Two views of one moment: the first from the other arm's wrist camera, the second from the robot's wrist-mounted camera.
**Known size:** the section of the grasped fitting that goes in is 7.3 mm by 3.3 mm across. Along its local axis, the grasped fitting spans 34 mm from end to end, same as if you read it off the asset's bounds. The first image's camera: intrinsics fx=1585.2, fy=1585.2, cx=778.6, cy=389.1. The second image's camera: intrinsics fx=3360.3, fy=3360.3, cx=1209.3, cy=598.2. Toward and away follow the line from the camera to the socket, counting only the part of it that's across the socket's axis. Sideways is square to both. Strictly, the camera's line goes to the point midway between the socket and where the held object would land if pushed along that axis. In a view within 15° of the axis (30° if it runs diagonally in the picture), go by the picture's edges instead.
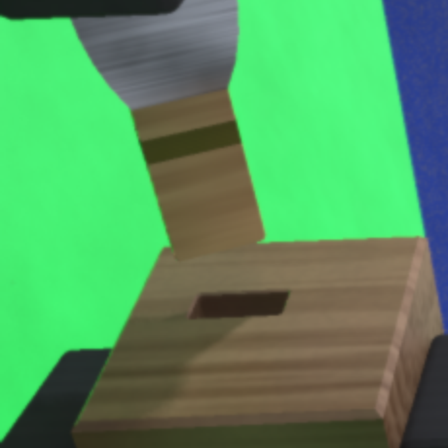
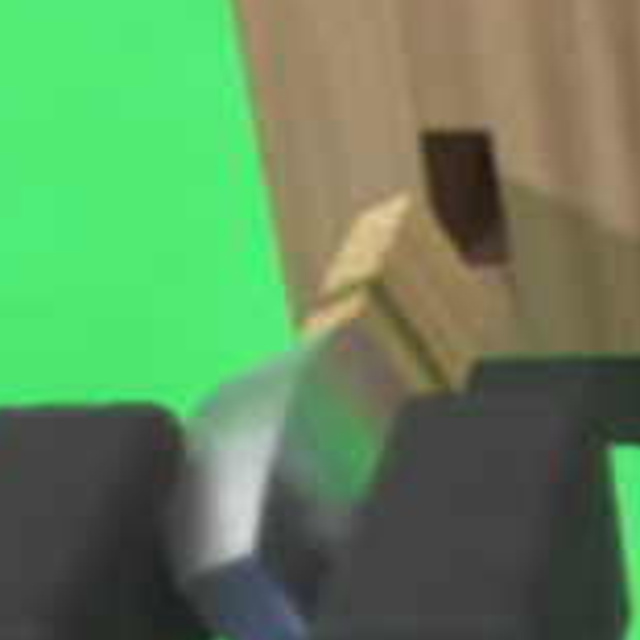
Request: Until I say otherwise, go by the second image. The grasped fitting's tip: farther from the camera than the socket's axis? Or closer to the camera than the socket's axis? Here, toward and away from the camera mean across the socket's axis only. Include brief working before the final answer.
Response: The second image: tip at (427, 261), socket at (465, 201)
The first image: tip at (218, 242), socket at (238, 303)
Let g be the gap along the axis, d the offset away from the second image's camera, and s the offset to the right in the second image
s ≈ -0.6 mm
In the second image it looks 3.5 mm out along the axis: 0.46 g + 0.89 d = 3.5
In the first image it looks 5.3 mm out along the axis: 0.85 g + 0.39 d - 0.35 s = 5.3
Solving: g = 5.5 mm, d = 1.1 mm
Answer: farther

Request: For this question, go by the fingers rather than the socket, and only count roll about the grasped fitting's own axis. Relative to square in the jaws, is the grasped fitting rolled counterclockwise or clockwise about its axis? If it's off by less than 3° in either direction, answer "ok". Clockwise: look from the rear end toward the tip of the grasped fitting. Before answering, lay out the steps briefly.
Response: Across its tip, its midline runs from (386, 200) to (467, 320)
Square in the fingers, that would run from (416, 194) to (438, 327)
So it's rolled about 24° counterclockwise
Answer: counterclockwise

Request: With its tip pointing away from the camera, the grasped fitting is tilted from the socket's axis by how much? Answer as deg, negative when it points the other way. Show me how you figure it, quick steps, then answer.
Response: If it were straight, the grasped fitting would be seen about 29° from end-on
It's seen about 30° from end-on
Its rear end leans 30 - 29 = 1° farther from the camera, so its tip points closer to the camera
Answer: -1

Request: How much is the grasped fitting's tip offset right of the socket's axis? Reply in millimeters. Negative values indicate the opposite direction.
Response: -0.6

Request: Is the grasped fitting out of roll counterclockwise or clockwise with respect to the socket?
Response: counterclockwise

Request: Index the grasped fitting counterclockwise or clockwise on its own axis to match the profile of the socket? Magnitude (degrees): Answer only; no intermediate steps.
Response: 24° clockwise
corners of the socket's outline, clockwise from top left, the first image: (198, 293), (289, 289), (280, 314), (187, 318)
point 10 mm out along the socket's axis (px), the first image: (211, 200)
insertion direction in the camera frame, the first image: [0.02, 0.80, 0.60]
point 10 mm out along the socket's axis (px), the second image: (429, 289)
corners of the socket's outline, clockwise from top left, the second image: (418, 132), (491, 130), (511, 268), (440, 270)
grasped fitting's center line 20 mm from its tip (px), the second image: (337, 464)
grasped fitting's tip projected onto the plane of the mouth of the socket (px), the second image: (447, 214)
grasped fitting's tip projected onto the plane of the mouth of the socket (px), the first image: (233, 297)
